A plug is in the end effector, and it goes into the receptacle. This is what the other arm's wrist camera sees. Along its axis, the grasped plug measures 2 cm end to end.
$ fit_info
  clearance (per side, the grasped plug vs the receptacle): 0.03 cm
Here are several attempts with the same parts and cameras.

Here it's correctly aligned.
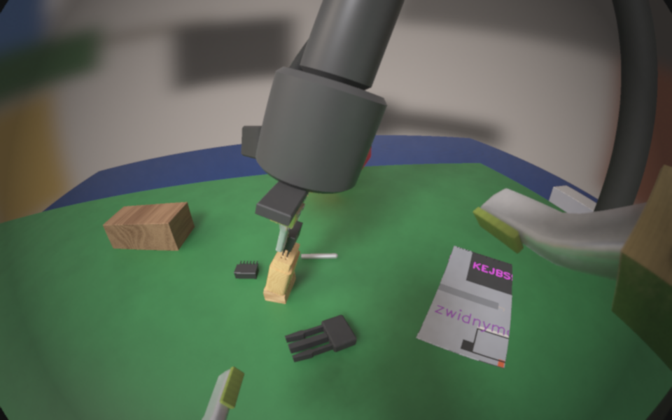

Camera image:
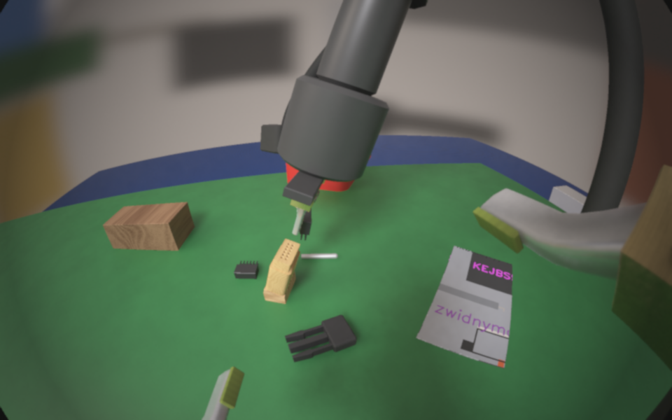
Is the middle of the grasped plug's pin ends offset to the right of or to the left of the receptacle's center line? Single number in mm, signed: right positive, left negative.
8.0

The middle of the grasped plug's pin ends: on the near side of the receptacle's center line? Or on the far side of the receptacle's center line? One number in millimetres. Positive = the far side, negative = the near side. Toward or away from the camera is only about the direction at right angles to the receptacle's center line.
27.6

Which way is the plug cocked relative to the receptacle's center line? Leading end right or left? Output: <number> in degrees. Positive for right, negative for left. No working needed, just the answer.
5

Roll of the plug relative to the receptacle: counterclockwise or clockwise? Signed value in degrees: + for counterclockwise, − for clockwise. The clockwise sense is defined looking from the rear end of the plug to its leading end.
15

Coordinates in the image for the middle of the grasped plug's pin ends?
(303, 233)

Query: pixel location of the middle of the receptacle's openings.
(287, 251)

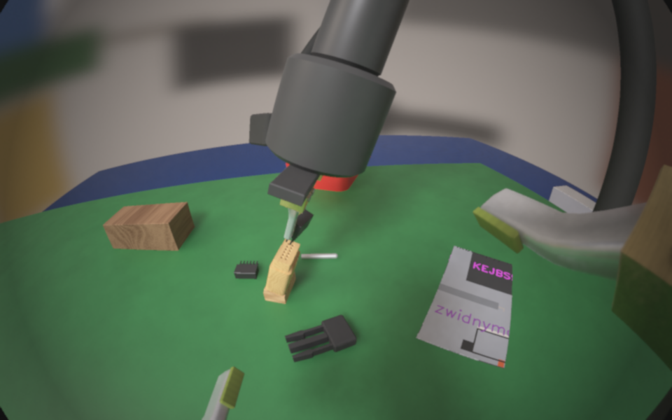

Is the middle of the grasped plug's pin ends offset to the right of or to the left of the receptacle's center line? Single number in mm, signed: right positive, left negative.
1.5

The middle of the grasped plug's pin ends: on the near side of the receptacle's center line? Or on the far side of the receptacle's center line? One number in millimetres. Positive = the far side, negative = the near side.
4.7

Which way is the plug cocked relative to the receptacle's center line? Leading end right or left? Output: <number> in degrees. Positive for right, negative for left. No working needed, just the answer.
-8

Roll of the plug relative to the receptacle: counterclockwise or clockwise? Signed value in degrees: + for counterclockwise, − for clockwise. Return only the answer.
-11

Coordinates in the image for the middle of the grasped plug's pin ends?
(293, 237)

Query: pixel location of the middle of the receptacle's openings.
(287, 251)

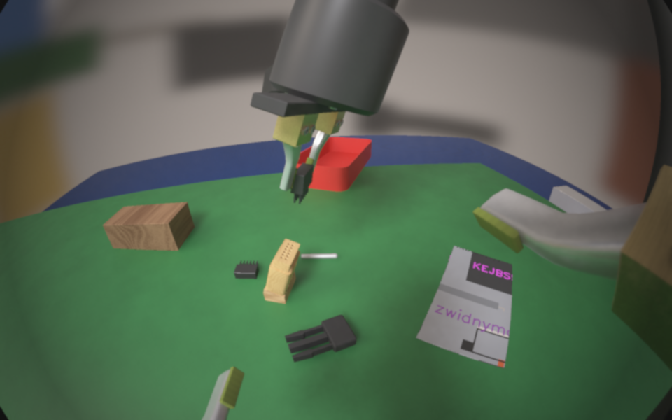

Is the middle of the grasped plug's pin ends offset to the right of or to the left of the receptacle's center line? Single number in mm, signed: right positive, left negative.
-1.1

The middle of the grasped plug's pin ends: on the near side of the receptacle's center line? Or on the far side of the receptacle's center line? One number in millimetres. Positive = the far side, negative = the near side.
2.0

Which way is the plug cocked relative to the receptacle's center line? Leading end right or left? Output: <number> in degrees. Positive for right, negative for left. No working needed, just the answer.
11

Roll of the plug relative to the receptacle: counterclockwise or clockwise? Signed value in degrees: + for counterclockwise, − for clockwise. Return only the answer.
-2

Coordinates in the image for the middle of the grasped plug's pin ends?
(301, 197)

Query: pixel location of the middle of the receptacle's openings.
(287, 251)

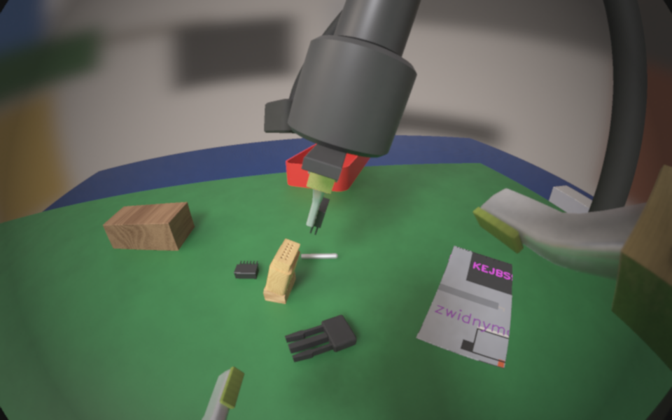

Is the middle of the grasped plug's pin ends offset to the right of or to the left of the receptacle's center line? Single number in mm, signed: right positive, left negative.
14.5

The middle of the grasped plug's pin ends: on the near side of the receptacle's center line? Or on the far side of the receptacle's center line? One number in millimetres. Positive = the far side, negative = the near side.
5.8

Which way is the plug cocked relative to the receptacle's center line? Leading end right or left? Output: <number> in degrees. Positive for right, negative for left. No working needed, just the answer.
2

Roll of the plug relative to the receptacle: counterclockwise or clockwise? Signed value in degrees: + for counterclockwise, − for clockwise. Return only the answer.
2

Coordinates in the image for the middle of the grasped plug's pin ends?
(315, 227)

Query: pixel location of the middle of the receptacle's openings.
(287, 251)

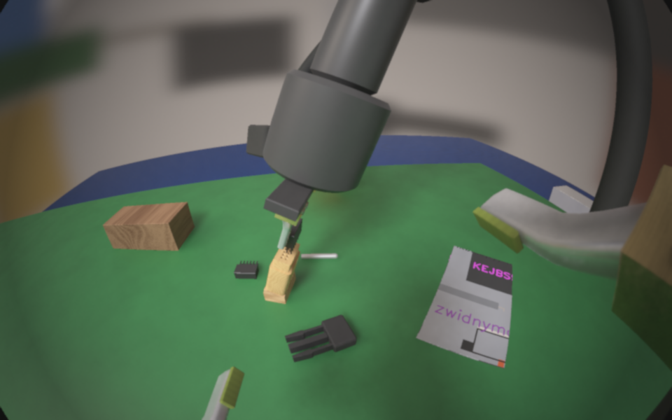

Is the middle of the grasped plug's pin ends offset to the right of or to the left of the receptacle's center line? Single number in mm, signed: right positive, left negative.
2.2

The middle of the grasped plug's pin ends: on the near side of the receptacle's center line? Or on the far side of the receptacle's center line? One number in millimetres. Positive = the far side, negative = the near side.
5.5

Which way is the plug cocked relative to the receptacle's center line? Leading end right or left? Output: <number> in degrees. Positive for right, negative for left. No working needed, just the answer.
9

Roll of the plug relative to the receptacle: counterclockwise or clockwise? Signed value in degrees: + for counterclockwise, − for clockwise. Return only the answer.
0

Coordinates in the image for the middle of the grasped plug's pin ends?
(292, 245)

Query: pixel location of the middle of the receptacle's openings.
(287, 251)

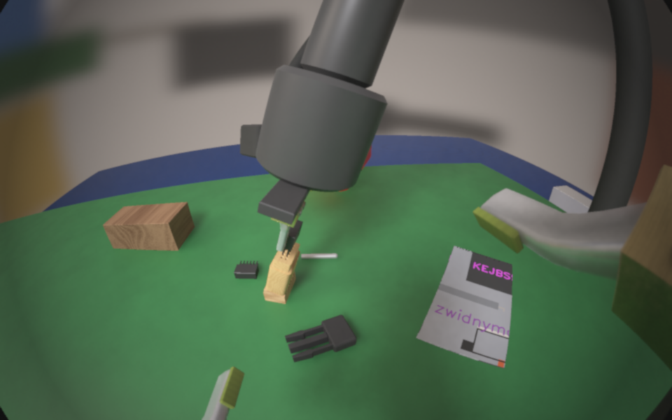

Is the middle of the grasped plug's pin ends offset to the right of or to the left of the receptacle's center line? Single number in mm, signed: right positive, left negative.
-0.2

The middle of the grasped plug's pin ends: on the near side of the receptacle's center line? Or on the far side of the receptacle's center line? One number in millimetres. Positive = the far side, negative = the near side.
-0.2

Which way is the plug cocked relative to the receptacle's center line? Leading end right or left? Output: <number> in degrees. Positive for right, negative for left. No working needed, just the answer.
0

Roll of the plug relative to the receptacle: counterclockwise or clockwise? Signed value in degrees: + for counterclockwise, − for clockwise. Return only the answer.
0

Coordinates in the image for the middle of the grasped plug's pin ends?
(288, 248)

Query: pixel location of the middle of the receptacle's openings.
(287, 251)

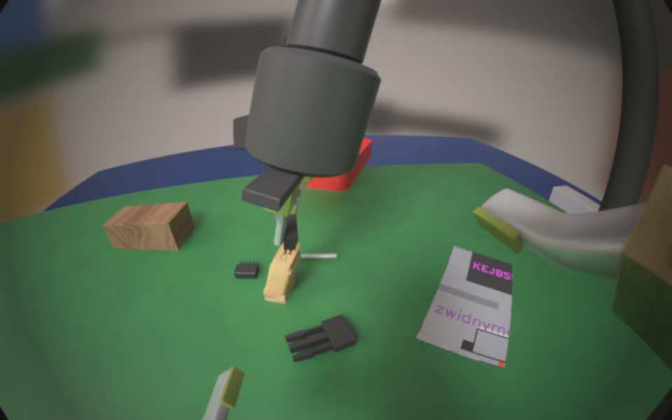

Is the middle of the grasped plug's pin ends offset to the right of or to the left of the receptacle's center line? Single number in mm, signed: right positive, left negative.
-1.8

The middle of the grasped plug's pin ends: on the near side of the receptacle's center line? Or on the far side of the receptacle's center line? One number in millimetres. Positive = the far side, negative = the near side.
-7.2

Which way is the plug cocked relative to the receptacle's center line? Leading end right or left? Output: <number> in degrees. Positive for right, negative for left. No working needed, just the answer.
1

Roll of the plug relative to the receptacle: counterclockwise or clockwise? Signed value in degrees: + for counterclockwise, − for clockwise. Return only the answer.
23

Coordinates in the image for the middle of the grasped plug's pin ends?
(287, 244)

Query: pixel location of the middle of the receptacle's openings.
(287, 251)
